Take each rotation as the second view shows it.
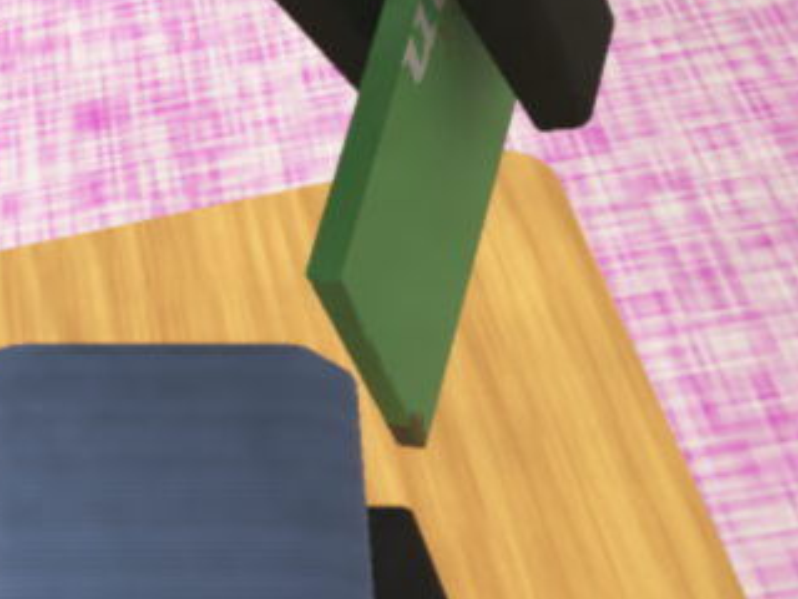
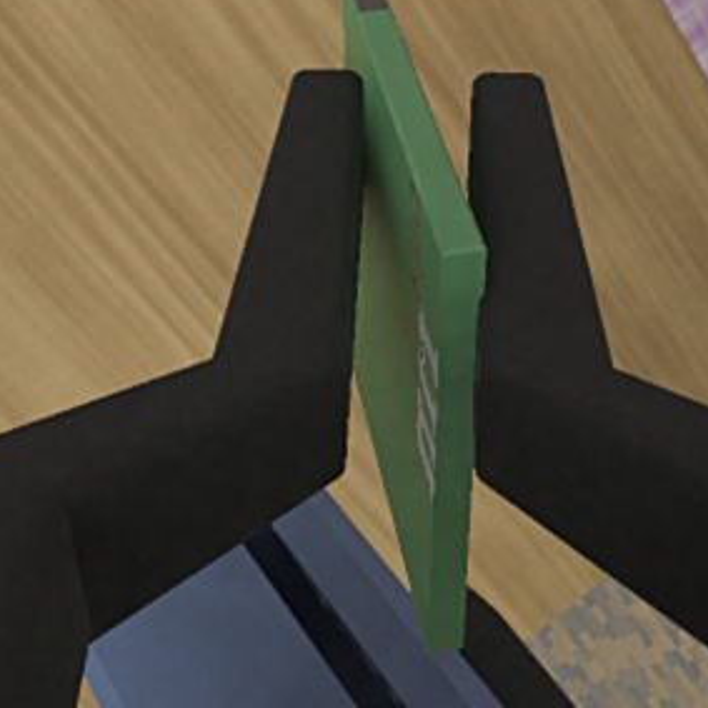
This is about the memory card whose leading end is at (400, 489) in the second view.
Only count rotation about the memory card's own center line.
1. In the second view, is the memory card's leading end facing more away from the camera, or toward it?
away

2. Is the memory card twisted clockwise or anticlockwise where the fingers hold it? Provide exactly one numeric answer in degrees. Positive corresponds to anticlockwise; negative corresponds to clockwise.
+14

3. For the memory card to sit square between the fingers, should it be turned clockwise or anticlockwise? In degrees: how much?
14° clockwise
